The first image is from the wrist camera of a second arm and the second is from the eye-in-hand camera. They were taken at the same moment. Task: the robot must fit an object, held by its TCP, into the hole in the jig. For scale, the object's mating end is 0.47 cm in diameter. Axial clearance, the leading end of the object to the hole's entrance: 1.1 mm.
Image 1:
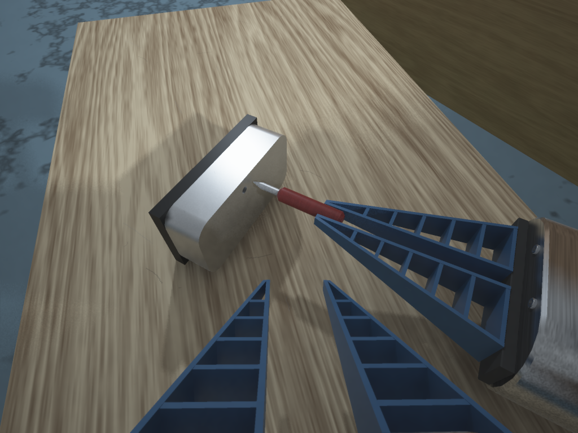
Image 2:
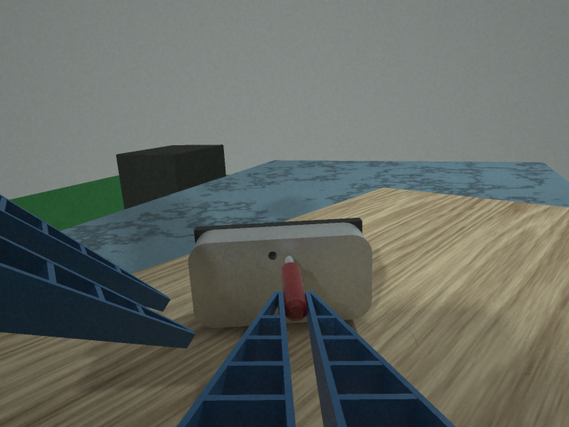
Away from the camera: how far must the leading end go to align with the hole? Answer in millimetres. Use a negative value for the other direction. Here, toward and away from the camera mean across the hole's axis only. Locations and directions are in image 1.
-5
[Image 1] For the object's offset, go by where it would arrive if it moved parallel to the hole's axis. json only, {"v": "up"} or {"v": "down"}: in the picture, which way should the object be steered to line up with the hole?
{"v": "down"}
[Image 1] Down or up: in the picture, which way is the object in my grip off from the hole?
up
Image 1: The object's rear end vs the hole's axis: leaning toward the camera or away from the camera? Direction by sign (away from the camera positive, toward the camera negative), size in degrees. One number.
0
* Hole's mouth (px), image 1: [244, 190]
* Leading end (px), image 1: [253, 181]
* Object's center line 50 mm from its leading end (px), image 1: [320, 210]
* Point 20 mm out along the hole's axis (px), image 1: [270, 201]
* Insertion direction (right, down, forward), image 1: [-0.88, -0.39, 0.28]
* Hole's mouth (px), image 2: [272, 255]
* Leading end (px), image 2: [288, 255]
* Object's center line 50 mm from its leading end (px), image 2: [293, 295]
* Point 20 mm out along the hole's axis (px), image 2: [273, 269]
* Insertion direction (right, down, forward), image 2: [-0.04, -0.26, 0.97]
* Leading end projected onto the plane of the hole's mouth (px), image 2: [288, 255]
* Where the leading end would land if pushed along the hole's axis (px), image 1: [252, 181]
